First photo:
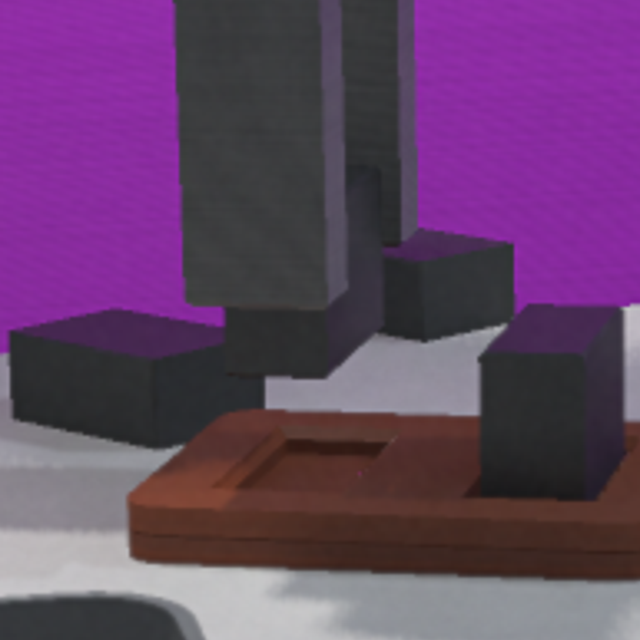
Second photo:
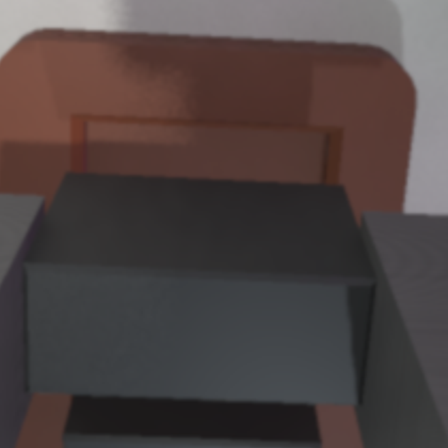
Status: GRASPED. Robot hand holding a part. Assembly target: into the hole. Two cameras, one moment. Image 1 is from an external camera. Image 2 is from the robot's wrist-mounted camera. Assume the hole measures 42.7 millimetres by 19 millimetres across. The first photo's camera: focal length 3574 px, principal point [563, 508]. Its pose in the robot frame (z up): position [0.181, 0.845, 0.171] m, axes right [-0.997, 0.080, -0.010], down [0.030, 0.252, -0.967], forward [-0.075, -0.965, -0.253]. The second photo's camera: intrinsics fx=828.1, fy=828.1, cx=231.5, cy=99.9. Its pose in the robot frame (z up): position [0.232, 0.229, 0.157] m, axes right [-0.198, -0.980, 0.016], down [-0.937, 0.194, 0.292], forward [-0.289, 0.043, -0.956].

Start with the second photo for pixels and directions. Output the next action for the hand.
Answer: It's lined up and straight, so guide it straight in.
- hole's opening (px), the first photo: [309, 457]
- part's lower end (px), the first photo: [307, 352]
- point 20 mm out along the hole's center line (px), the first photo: [306, 345]
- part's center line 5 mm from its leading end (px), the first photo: [306, 324]
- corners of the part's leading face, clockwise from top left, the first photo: [230, 376], [289, 327], [379, 329], [325, 379]
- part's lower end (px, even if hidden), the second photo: [202, 230]
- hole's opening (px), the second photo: [205, 182]
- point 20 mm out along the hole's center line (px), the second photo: [203, 233]
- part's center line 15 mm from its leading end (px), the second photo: [200, 279]
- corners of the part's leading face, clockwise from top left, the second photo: [71, 174], [337, 187], [328, 283], [71, 272]
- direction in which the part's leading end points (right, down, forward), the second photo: [-0.01, -0.29, 0.96]
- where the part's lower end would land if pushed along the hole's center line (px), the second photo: [204, 182]
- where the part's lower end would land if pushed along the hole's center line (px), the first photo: [310, 457]
